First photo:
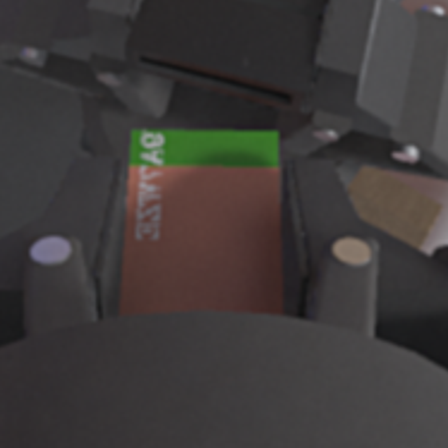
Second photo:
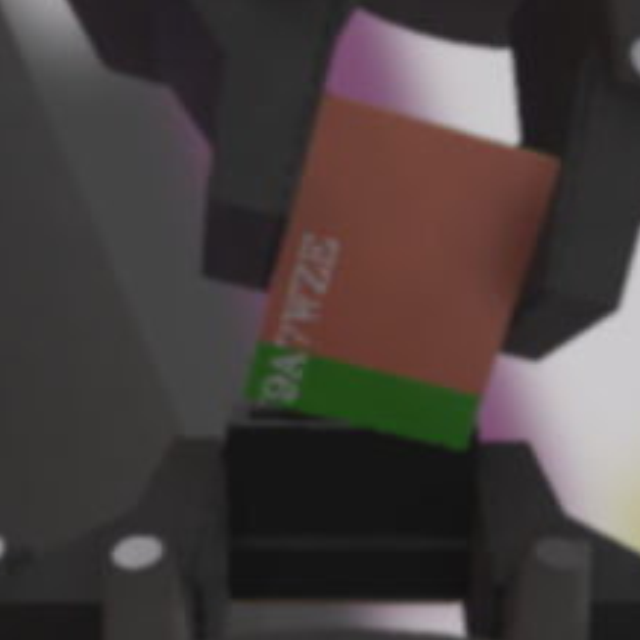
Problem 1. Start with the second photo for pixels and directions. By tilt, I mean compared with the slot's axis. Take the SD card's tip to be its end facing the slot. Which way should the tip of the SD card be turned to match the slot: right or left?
Right
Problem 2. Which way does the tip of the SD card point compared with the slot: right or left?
Left
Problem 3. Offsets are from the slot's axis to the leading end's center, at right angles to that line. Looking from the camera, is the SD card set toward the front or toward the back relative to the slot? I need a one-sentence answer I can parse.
It is set toward the front.
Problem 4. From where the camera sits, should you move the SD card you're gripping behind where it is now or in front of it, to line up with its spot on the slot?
Behind
